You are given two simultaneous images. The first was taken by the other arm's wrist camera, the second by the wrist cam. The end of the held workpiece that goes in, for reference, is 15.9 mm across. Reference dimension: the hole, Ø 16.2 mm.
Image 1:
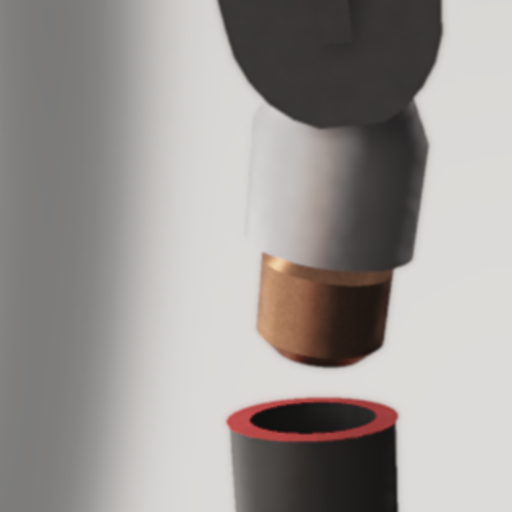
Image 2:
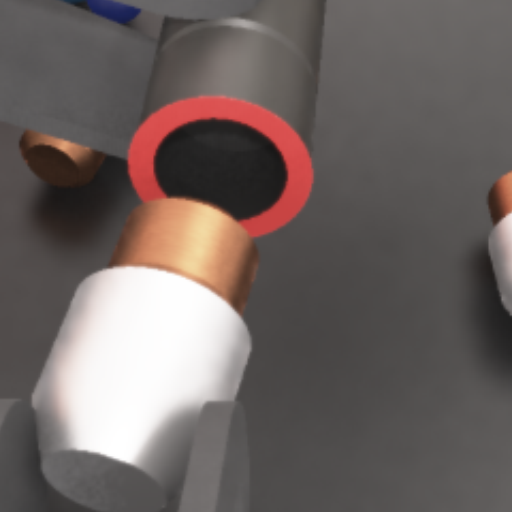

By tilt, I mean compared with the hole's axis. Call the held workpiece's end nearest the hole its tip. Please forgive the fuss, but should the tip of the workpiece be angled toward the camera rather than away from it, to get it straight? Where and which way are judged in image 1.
Yes
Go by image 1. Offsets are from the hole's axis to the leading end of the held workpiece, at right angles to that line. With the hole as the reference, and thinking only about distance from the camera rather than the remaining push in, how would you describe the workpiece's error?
Closer to the camera than the target
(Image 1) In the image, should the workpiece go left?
Yes
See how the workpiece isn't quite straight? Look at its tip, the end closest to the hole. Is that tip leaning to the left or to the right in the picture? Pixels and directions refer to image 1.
Left
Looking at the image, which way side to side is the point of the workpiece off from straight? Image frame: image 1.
Left
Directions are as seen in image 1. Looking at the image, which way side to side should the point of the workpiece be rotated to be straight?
Right
